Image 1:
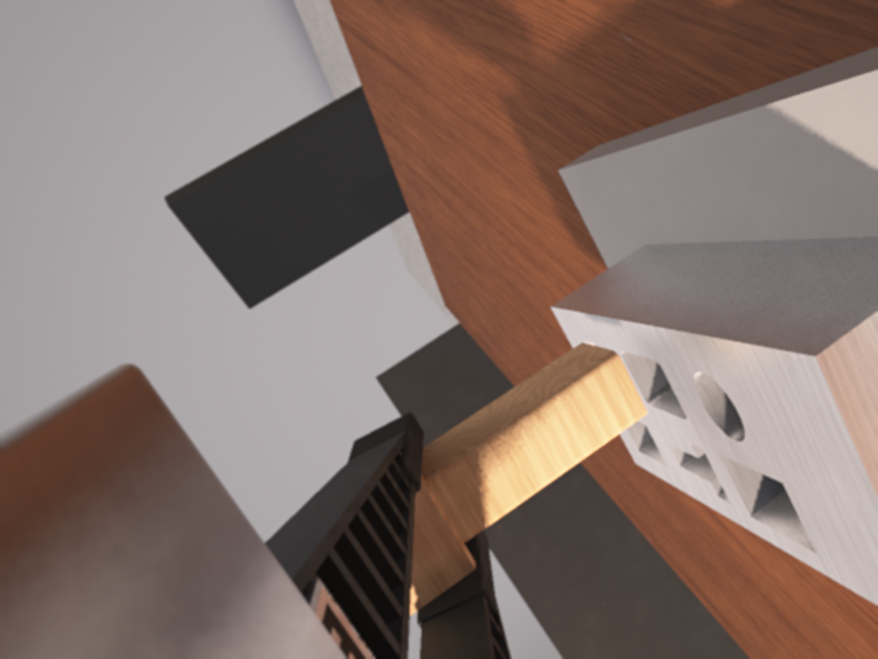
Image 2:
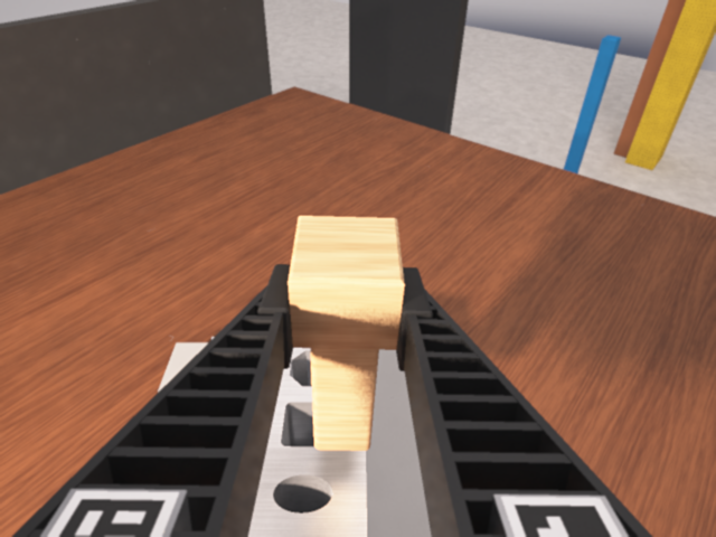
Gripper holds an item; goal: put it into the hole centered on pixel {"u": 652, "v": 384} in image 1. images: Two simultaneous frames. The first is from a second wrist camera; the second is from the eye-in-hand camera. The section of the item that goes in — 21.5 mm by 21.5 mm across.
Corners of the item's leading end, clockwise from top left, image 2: (317, 401), (369, 402), (370, 450), (314, 449)
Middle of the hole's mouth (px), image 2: (308, 423)

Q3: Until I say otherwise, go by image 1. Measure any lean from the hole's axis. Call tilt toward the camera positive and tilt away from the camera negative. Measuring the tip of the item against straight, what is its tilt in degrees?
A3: -2°

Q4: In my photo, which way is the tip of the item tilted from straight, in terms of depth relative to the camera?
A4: Away from the camera
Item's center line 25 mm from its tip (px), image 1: (543, 424)
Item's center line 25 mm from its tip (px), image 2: (343, 386)
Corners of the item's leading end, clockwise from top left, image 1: (578, 341), (617, 351), (649, 416), (608, 399)
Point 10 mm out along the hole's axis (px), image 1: (627, 401)
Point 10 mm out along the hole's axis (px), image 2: (307, 409)
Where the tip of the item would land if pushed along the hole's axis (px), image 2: (343, 446)

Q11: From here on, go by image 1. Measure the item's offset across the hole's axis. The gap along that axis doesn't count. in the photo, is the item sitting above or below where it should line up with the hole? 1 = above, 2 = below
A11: 1

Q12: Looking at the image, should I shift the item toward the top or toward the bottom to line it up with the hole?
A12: Shift it toward the bottom of the image.
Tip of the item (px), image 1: (612, 377)

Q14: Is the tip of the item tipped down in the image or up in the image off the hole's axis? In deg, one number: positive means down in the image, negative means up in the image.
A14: 0

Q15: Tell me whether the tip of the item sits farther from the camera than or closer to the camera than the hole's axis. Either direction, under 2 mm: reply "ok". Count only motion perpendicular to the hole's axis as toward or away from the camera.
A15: Closer

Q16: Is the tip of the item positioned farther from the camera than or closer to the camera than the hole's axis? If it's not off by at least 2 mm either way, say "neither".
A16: Closer
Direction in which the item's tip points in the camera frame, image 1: [0.83, -0.52, 0.17]
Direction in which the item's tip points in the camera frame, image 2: [-0.03, 0.77, 0.64]
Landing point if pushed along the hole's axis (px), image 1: (652, 349)

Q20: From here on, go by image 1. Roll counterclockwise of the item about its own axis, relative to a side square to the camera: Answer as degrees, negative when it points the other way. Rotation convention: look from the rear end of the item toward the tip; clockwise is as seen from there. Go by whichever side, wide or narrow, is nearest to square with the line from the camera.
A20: -26

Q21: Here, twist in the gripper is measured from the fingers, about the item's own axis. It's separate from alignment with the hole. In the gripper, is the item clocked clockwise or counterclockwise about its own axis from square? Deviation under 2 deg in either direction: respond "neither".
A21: neither
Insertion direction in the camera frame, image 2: [-0.01, 0.78, 0.62]
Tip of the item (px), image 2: (342, 425)
